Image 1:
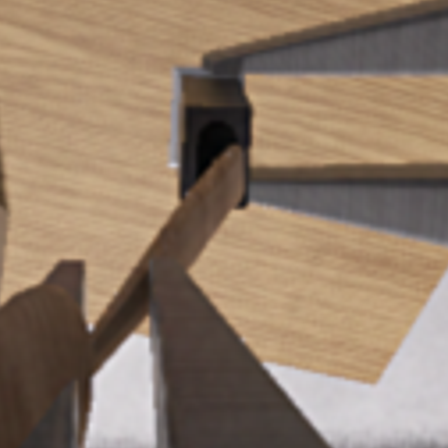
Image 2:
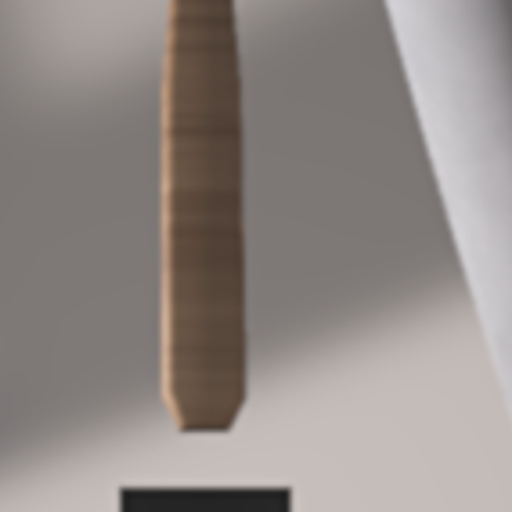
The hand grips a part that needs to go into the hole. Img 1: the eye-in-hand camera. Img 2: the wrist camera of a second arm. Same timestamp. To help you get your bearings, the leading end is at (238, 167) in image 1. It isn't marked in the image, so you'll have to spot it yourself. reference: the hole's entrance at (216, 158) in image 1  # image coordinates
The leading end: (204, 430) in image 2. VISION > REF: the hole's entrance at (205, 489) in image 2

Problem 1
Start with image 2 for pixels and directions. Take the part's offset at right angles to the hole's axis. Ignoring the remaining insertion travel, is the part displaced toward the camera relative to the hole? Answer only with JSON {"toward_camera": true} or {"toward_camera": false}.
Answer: {"toward_camera": true}

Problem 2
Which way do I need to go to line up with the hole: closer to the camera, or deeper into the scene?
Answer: Deeper into the scene.

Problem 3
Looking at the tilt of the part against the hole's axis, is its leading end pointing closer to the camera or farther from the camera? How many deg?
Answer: 14.4° closer

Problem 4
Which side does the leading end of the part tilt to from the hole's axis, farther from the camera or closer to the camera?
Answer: closer
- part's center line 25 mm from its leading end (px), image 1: (210, 204)
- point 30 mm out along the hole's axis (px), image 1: (226, 202)
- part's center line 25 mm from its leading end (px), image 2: (203, 230)
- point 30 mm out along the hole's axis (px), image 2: (205, 230)
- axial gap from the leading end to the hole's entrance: 6.5 mm
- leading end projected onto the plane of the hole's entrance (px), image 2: (204, 488)
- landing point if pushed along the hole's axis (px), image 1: (236, 159)

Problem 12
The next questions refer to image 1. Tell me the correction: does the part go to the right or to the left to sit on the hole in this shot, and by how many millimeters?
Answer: To the left, 3.7 millimeters
